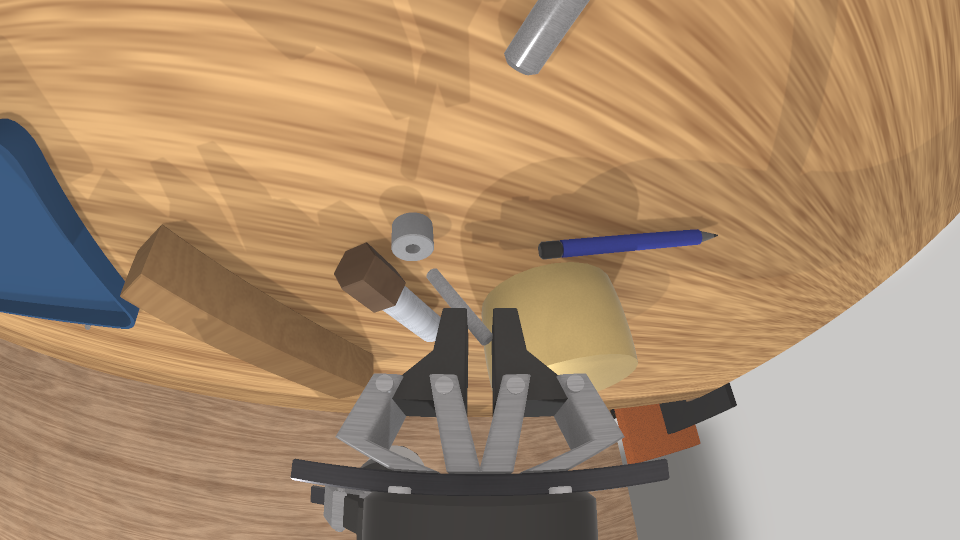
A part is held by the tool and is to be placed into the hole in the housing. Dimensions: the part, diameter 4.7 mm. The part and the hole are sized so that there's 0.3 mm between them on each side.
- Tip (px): (431, 273)
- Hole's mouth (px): (412, 248)
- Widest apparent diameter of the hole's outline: 15 px
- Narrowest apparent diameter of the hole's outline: 9 px
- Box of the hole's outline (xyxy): [405, 244, 420, 253]
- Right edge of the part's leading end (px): (437, 270)
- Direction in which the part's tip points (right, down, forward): [-0.60, -0.65, 0.47]
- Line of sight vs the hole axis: 51°
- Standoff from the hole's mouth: 9.8 mm
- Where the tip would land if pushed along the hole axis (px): (430, 250)
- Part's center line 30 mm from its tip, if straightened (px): (437, 355)

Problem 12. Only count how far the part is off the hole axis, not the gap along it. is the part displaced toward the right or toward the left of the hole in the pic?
toward the right

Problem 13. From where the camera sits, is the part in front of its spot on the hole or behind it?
behind

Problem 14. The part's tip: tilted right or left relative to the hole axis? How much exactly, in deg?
Left, 29°

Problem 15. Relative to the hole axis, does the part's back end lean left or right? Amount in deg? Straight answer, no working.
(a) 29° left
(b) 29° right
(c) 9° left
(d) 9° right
b

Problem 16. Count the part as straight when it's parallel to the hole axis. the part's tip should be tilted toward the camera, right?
yes

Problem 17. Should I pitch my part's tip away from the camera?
No.
